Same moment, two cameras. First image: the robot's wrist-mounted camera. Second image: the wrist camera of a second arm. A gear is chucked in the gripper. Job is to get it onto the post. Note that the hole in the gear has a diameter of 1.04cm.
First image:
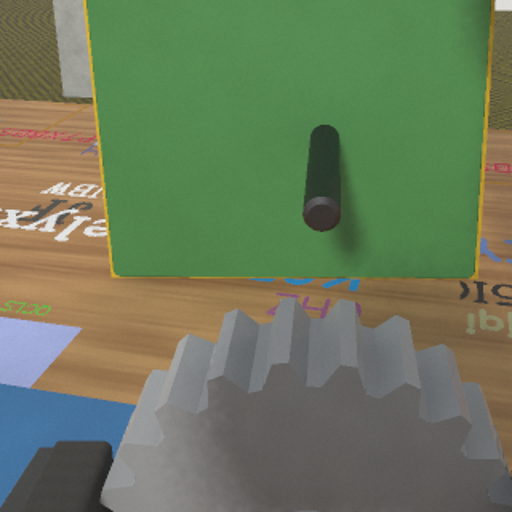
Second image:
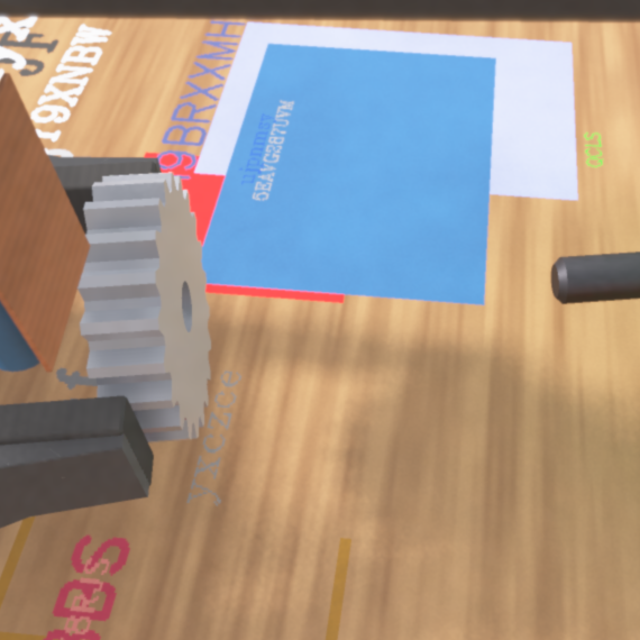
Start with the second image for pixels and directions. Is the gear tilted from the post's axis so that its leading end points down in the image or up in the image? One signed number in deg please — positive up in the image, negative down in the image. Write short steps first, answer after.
Leading end at x=187, y=306
10 mm back along its center line: x=136, y=310
If it were straight, that would be at x=136, y=310
The difference has a component of 0.0 px up in the image
At about 4.99 px/mm, that's 0.0 / 4.99 = 0.0 mm
Its rear end leans asin(0.0 / 10) = 0° that way
Answer: 0
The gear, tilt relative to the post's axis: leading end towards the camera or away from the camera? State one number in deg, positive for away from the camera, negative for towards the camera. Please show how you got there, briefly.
If it were straight, the gear would be seen about 101° from end-on
It's seen about 101° from end-on
Its rear end leans 101 - 101 = 0°
Answer: 0
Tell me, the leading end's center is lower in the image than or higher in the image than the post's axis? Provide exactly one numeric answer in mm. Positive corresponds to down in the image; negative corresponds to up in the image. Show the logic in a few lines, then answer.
Leading end at x=187, y=306, post at x=554, y=281
Gap along the axis ≈ 75.3 mm
Pushed straight on, it lands at x=554, y=281
Its miss has a component of 0.3 px down in the image
Scale that way ≈ 4.82 px/mm
Offset = 0.3 / 4.82 = 0.1 mm
Answer: 0.1
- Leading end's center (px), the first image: x=312, y=458
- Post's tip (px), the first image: x=321, y=216
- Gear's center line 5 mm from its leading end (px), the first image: x=311, y=488
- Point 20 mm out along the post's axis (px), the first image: x=320, y=258
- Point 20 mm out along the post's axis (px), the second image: x=459, y=287
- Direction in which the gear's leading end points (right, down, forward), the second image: [1.00, -0.07, 0.07]
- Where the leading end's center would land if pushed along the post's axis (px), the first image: x=321, y=217
